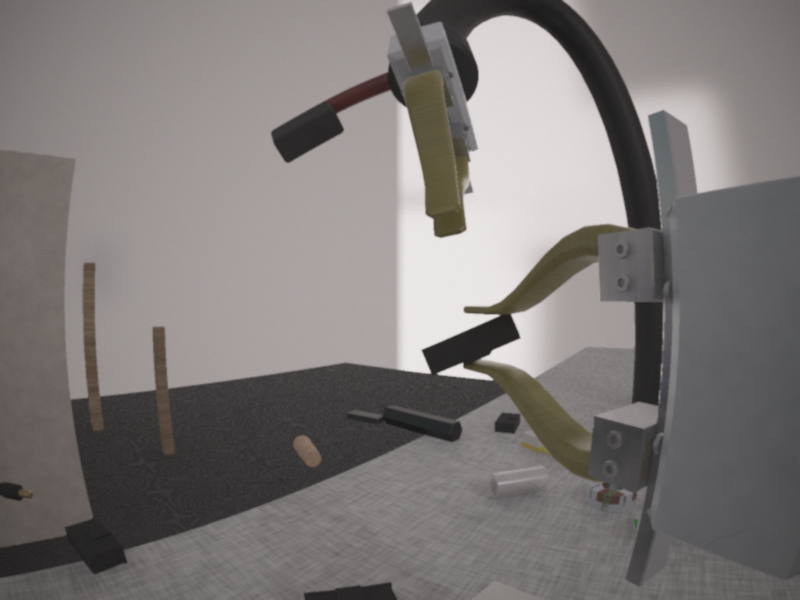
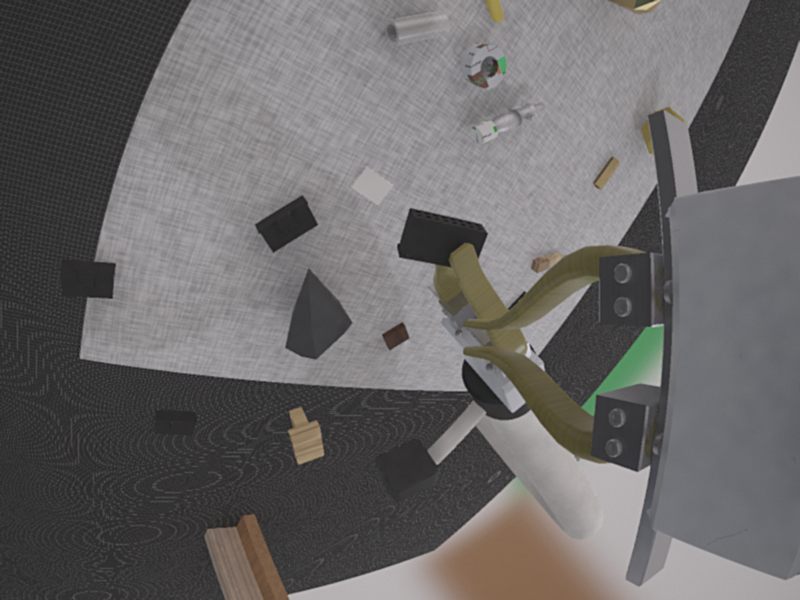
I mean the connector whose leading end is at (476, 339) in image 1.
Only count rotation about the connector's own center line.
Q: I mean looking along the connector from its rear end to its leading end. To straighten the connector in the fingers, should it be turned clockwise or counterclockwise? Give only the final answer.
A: clockwise
